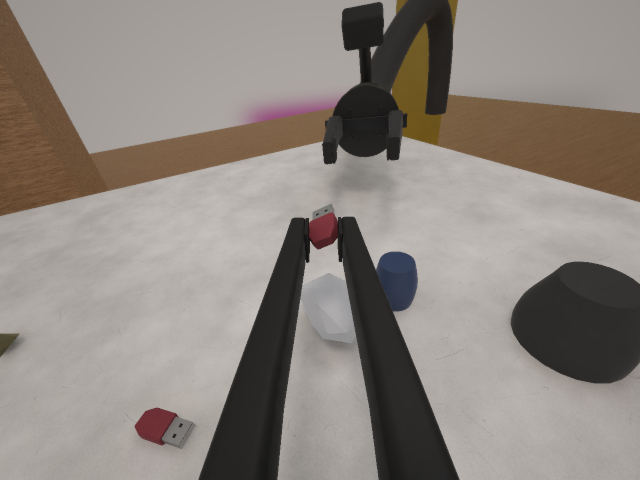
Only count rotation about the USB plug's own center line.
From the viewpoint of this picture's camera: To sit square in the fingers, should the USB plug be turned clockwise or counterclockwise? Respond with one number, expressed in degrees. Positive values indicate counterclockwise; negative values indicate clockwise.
-25.9
